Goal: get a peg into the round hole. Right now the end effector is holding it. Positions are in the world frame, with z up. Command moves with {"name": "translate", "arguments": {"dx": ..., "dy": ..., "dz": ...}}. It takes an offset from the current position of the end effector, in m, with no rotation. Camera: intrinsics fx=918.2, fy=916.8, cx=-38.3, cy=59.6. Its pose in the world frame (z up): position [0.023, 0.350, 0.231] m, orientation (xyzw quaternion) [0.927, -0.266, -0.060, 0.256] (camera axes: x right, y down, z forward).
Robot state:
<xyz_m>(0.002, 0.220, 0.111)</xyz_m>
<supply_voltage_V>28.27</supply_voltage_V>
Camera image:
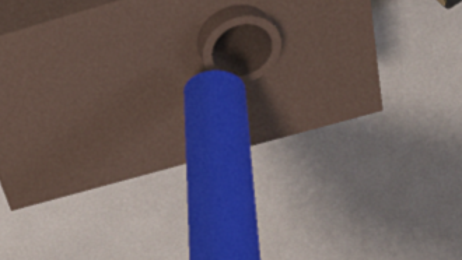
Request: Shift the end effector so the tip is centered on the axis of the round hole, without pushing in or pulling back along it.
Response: {"name": "translate", "arguments": {"dx": 0.009, "dy": 0.002, "dz": 0.000}}
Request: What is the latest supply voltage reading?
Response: 28.27 V
